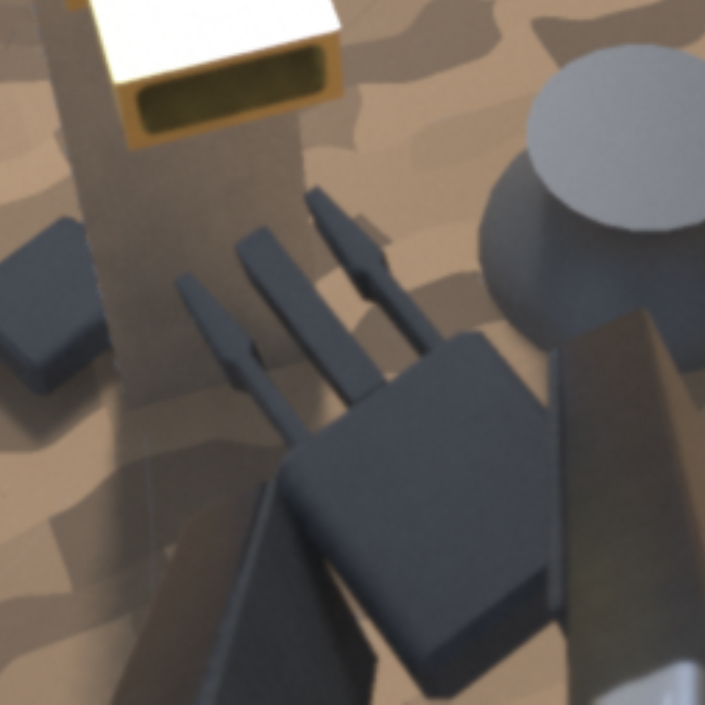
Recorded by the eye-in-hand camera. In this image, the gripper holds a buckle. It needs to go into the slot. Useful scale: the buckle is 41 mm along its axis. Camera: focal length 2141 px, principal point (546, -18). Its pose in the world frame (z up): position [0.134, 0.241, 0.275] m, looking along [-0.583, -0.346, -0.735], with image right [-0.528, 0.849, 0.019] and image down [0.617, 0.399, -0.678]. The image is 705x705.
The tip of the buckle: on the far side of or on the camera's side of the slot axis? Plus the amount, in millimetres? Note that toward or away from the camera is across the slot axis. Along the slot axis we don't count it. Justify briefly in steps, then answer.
Tip at (253, 249), slot at (233, 89)
Gap along the axis ≈ 17.2 mm
Pushed straight in, it lands at (207, 102)
Its miss has a component of 3.7 px away from the camera
Scale that way ≈ 7.06 px/mm
Offset = 3.7 / 7.06 = 0.5 mm
Answer: far side, 0.5 mm

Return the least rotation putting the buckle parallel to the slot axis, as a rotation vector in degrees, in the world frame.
[0, 0, -17]

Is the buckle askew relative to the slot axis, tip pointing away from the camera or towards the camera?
towards

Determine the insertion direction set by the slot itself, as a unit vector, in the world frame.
[-0.63, -0.78, 0.00]

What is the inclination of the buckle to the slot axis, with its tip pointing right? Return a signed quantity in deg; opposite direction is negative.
-17

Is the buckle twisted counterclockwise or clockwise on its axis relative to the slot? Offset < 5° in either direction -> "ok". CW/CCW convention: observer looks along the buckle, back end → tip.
counterclockwise

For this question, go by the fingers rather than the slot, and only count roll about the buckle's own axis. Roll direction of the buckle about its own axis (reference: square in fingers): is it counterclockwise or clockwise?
clockwise
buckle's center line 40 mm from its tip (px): (528, 602)
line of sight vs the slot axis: 50°
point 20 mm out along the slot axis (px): (289, 261)
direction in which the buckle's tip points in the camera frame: [-0.59, -0.60, 0.54]
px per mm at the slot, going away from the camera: 7.1
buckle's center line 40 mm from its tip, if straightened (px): (387, 670)
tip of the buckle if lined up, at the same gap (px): (281, 236)
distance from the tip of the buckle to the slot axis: 2.6 mm
